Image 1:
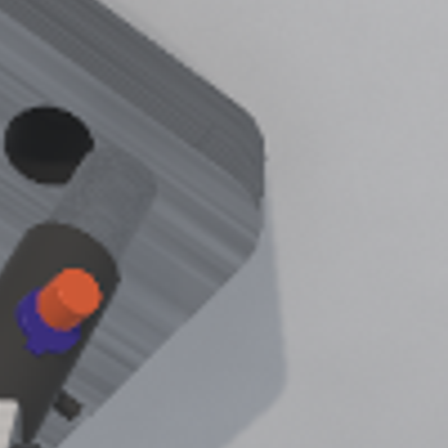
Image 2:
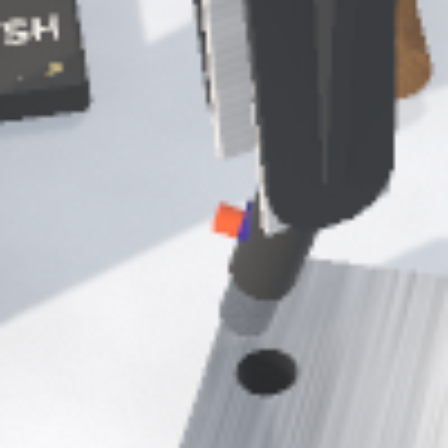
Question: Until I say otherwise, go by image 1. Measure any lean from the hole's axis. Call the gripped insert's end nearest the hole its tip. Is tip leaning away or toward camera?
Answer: toward

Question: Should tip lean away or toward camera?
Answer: away

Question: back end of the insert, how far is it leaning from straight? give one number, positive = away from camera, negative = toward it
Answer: +13°

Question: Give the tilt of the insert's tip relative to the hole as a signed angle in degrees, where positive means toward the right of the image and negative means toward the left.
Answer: +14°

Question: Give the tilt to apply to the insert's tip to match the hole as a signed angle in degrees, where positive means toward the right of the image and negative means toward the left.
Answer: -14°

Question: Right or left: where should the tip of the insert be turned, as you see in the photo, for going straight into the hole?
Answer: left

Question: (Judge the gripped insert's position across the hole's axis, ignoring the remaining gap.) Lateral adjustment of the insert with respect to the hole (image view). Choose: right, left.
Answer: Left

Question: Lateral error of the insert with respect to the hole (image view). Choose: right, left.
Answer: Right

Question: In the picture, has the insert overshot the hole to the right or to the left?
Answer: It has overshot to the right.
